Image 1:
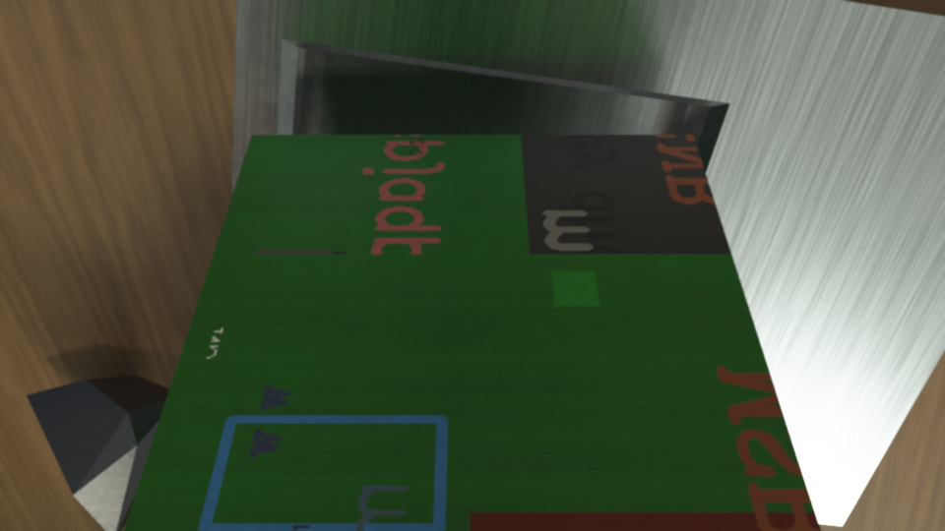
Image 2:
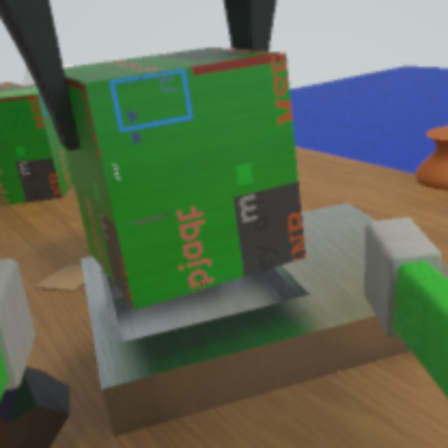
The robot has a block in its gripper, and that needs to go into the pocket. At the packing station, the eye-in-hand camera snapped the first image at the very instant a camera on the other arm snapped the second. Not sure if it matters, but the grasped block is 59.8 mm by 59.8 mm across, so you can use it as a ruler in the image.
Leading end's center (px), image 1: (472, 303)
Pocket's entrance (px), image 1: (475, 251)
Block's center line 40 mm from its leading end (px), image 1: (472, 511)
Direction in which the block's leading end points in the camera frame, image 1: [0.00, -0.61, 0.79]
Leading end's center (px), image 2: (192, 255)
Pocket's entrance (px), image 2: (196, 281)
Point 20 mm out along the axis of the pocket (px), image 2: (187, 230)
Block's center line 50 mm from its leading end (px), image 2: (168, 115)
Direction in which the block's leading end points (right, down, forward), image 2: [0.09, 0.91, 0.39]
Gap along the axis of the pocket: 11 mm
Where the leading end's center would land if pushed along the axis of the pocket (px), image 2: (197, 283)
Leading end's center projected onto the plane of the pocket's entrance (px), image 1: (472, 259)

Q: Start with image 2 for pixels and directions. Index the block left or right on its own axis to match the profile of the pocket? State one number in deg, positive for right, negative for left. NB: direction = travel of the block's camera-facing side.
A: -9.0

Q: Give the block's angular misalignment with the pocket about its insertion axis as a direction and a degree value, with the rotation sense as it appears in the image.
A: anticlockwise 9.0 deg

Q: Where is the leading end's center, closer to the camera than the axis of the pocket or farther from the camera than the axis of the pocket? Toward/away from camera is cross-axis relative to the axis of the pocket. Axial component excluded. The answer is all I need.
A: Closer

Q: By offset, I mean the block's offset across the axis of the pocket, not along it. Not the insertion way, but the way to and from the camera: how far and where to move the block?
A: 2 mm farther from the camera

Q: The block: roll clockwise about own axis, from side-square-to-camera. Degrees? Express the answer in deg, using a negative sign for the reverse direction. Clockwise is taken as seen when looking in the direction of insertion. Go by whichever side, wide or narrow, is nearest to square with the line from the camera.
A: -17.2

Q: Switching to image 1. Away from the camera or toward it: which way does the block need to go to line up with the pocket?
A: toward

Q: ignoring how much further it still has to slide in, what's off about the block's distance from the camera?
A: it's too far
